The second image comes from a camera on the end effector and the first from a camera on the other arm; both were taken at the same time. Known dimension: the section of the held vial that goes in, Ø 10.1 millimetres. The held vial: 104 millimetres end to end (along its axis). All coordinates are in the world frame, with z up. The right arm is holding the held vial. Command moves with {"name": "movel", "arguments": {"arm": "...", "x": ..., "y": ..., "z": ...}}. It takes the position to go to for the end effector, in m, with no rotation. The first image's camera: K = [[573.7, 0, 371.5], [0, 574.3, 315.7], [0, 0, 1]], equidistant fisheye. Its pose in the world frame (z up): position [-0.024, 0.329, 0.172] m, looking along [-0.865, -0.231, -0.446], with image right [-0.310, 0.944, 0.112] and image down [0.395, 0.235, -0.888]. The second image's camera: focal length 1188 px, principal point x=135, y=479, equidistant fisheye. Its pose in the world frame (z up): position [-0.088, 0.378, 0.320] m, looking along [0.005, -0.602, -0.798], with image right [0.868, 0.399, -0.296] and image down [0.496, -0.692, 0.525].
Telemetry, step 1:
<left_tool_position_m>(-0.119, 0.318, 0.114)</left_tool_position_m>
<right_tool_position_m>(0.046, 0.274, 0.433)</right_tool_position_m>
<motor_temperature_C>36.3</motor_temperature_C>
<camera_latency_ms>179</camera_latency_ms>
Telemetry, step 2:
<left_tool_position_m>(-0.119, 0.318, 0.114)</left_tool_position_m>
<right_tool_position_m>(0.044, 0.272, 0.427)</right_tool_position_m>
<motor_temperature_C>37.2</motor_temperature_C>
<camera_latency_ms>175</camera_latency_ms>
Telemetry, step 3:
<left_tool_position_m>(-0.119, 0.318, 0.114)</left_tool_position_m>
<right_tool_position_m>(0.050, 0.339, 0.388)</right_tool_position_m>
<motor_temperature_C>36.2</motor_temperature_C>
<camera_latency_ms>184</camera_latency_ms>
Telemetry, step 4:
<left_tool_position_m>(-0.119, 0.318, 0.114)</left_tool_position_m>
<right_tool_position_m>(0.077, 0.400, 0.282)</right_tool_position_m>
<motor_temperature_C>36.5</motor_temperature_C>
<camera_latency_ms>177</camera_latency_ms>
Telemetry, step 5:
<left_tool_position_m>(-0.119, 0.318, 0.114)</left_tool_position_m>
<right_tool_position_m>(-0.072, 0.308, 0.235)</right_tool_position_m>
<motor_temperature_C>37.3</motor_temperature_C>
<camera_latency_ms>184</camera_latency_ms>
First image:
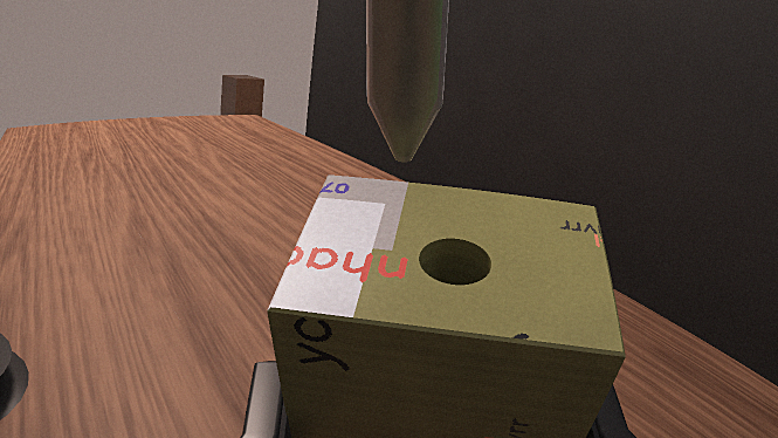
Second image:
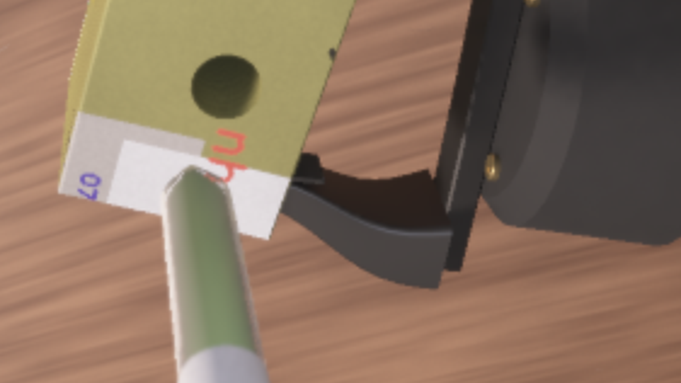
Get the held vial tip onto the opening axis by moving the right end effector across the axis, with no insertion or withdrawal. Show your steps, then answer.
Now at (-0.072, 0.308, 0.235)
Move by (0.002, 0.009, -0.001)
x: -0.072 + 0.002 = -0.070
y: 0.308 + 0.009 = 0.317
z: 0.235 - 0.001 = 0.234
Final answer: {"name": "movel", "arguments": {"arm": "right", "x": -0.070, "y": 0.317, "z": 0.234}}
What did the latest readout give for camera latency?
184 ms
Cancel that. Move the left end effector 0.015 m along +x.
{"name": "movel", "arguments": {"arm": "left", "x": -0.104, "y": 0.318, "z": 0.114}}
